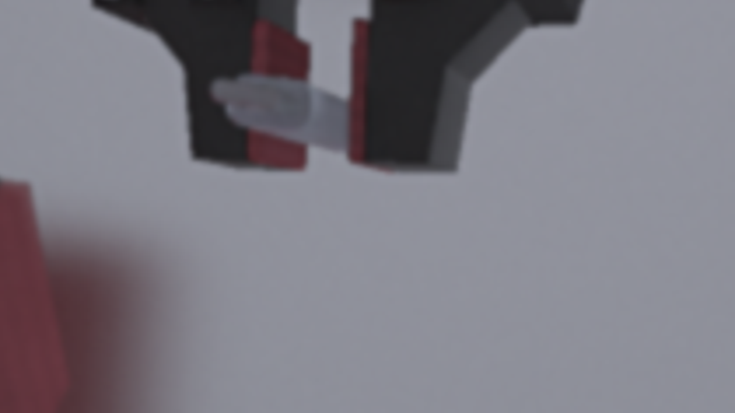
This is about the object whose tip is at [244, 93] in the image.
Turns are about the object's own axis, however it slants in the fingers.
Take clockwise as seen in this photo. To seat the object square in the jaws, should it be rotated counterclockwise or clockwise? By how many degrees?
Counterclockwise, 7 degrees
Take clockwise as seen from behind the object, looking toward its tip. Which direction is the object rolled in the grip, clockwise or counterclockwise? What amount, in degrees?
Counterclockwise, 7 degrees
